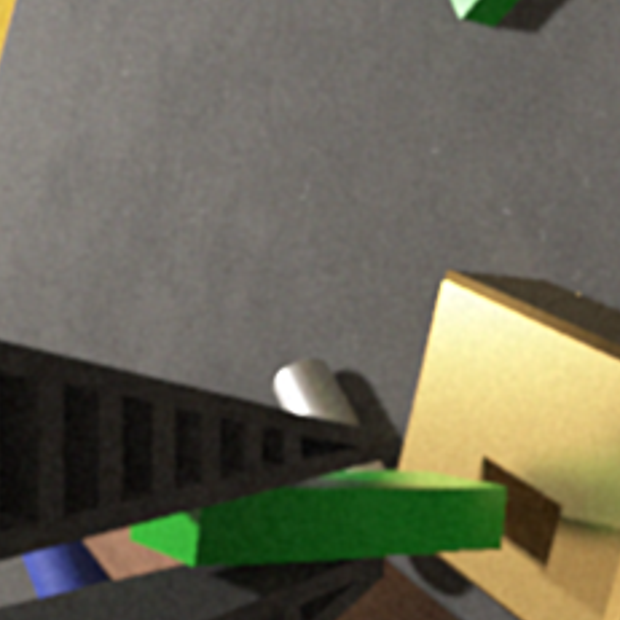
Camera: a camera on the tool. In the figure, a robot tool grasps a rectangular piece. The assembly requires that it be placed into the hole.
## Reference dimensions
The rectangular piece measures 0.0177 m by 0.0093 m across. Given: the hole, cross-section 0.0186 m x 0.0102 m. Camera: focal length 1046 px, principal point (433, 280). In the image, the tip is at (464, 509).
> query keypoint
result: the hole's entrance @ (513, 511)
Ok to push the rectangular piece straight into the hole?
No. Swing the rectangular piece's tail end 2.9° toward the bottom of the picture, pivoting on its tip. Turn it 16.7° clockwise, as seen from its tail end. Move the rectangular piece 1.0 mm toward the bottom of the picture. Then push it straight in.
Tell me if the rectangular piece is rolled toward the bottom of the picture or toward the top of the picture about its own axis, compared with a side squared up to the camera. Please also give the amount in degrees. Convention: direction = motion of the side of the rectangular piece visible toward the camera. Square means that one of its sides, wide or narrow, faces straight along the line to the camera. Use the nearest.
Down, 9.6°
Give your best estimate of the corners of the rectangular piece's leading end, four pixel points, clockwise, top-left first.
(430, 471), (506, 487), (501, 549), (425, 529)
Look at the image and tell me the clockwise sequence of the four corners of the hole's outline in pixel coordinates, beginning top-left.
(484, 458), (560, 507), (544, 567), (470, 514)
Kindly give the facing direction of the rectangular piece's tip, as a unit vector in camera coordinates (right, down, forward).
[0.75, 0.13, 0.65]
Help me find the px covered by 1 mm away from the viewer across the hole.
4.3
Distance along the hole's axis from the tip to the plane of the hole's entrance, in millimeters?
10.0 mm
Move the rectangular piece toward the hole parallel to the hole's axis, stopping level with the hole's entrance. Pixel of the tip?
(510, 504)
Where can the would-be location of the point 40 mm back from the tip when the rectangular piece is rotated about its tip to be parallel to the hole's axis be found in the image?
(237, 529)
